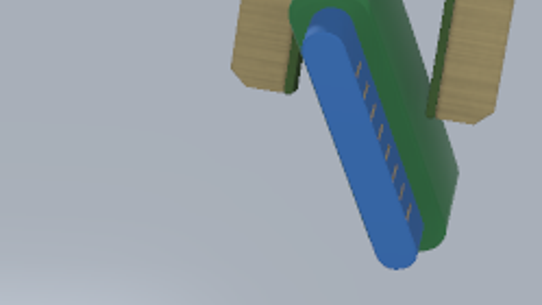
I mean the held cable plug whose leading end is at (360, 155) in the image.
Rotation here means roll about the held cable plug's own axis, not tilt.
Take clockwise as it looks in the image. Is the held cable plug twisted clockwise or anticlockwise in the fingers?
Anticlockwise
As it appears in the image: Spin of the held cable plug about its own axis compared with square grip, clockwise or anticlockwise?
Anticlockwise
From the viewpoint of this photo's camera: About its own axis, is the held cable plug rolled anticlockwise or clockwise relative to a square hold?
Anticlockwise
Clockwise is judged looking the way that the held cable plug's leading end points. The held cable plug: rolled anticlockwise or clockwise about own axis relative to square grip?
Clockwise
